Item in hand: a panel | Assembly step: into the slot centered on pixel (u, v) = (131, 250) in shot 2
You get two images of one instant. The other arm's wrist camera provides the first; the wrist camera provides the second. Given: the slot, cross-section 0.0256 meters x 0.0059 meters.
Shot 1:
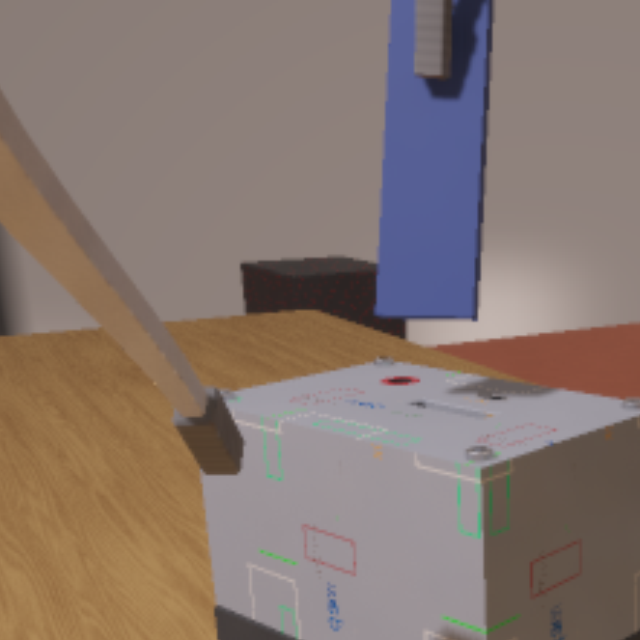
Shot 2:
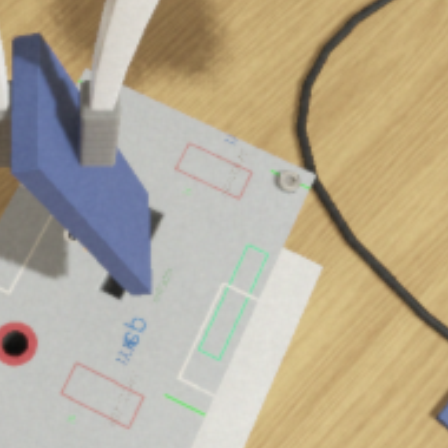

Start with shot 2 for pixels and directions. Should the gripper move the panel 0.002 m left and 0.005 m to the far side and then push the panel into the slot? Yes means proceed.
No. Swing the panel's tail end 18° right and 5° to the far side, pivoting on its tip. Turn it 28° clockwise, as seen from its tail end. Then make that move, and slide it straight in.
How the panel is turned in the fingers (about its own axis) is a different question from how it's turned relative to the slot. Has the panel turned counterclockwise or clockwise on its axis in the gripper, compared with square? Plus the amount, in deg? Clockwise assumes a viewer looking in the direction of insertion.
0°
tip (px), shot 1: [426, 318]
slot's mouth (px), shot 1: [452, 408]
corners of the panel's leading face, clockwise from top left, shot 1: [375, 315], [472, 317], [477, 320], [382, 318]
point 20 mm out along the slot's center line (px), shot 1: [449, 328]
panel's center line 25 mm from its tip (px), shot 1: [431, 215]
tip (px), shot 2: [140, 244]
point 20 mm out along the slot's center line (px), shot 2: [137, 224]
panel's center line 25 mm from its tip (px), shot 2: [112, 209]
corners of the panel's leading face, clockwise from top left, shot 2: [128, 195], [148, 193], [152, 294], [131, 296]
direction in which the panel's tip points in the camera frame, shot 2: [0.28, 0.34, 0.90]
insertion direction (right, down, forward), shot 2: [-0.03, 0.36, 0.93]
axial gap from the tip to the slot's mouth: 0.022 m
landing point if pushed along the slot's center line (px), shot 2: [132, 271]
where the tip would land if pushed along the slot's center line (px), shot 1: [430, 407]
